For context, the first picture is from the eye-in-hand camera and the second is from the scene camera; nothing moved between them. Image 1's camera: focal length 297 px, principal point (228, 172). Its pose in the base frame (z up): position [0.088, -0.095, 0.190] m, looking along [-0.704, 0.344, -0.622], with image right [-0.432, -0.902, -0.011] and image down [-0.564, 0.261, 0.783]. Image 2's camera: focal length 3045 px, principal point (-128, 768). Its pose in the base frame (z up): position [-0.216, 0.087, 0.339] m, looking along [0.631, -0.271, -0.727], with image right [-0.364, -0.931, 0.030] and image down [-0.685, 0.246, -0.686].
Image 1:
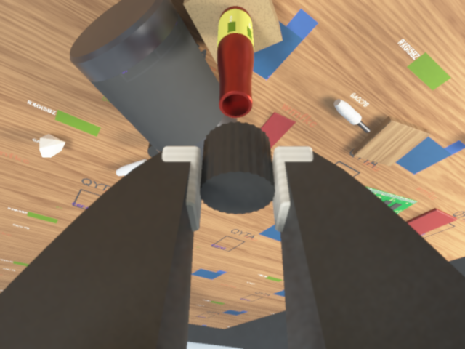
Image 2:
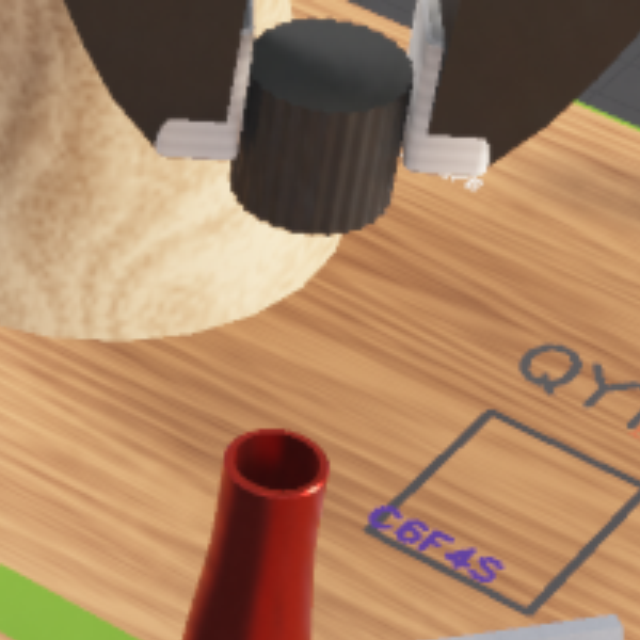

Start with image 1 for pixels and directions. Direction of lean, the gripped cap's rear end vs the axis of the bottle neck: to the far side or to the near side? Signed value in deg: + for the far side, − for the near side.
0

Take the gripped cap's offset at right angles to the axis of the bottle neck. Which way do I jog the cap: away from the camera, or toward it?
away

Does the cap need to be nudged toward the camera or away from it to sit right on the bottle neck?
Away from it
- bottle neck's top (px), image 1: (235, 105)
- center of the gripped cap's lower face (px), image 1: (236, 146)
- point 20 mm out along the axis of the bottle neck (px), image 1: (235, 143)
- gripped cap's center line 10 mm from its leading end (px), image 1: (237, 174)
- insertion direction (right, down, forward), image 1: [0.01, -0.78, 0.62]
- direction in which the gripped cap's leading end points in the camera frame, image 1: [0.01, -0.78, 0.62]
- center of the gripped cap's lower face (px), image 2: (310, 186)
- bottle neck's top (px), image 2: (276, 461)
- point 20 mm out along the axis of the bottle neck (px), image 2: (298, 329)
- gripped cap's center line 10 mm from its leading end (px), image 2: (322, 113)
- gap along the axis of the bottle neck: 32 mm
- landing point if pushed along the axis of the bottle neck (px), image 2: (275, 401)
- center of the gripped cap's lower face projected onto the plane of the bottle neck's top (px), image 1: (236, 79)

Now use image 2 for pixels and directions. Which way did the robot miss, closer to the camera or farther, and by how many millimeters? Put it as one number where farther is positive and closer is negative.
+11 mm

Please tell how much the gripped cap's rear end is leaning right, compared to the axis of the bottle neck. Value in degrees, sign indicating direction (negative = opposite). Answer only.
0
